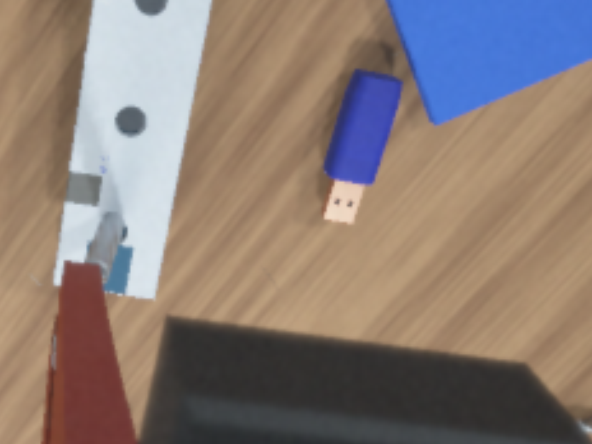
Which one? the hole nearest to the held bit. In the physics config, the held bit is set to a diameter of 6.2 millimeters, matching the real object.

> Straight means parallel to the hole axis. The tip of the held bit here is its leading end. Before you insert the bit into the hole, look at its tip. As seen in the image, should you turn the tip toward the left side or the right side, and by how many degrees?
The left side, 6 degrees
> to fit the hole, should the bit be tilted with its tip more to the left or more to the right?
left
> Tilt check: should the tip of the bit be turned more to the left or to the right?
left
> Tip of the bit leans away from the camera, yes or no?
Yes
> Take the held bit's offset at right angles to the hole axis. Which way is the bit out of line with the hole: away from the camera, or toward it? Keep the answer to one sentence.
It is out of line toward the camera.
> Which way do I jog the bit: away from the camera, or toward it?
away
